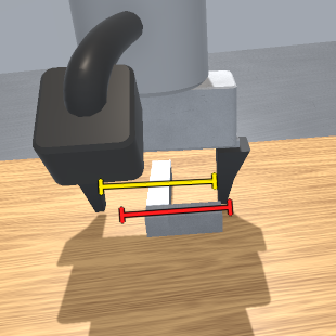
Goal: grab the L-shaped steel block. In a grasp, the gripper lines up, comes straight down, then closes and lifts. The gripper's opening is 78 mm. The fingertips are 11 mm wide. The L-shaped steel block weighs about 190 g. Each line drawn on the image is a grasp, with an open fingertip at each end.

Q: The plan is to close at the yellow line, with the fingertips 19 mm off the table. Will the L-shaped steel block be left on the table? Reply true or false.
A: true
